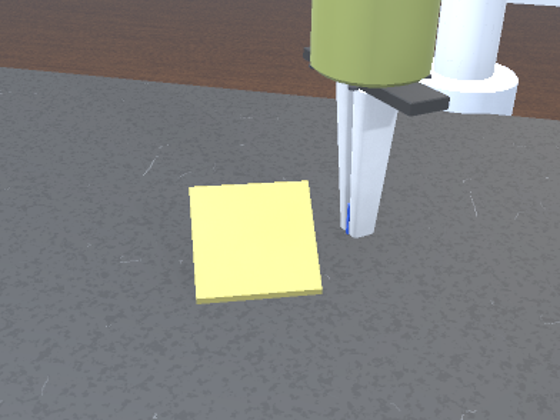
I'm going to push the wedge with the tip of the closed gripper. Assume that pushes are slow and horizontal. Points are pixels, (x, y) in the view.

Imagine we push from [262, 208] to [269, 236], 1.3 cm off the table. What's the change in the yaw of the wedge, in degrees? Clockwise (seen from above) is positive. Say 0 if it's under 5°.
23
